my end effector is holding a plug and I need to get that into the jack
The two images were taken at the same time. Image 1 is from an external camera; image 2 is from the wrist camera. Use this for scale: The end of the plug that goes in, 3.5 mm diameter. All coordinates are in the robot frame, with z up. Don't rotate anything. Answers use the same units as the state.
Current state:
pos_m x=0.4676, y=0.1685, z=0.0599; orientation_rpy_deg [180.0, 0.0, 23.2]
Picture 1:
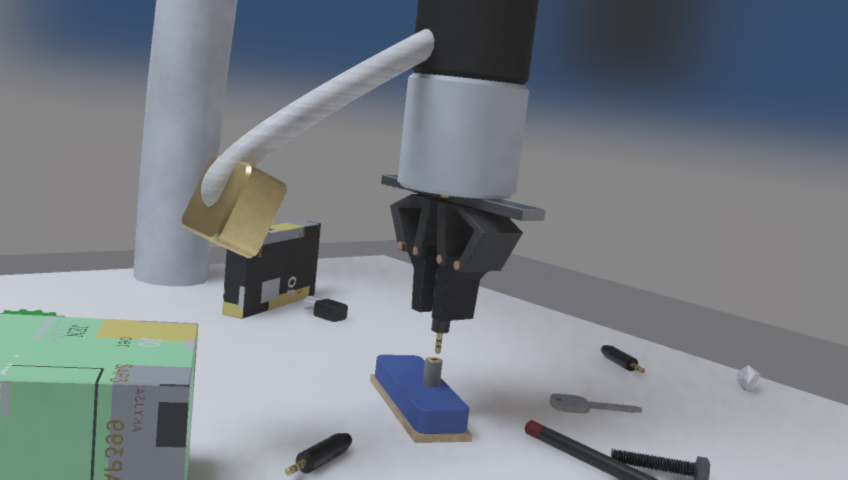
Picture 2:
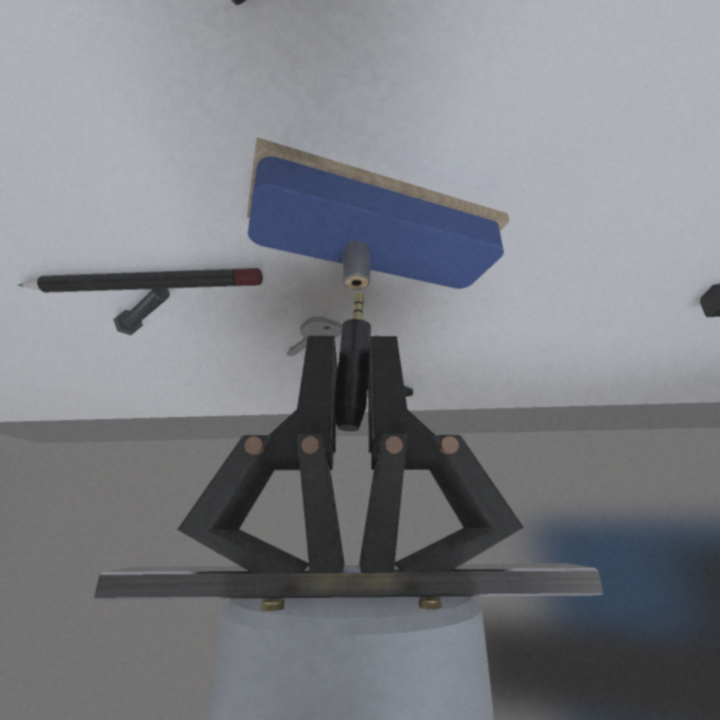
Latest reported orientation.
[180.0, 0.0, 23.2]
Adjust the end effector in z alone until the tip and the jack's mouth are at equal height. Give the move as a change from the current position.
x=0.0000, y=0.0000, z=-0.0031
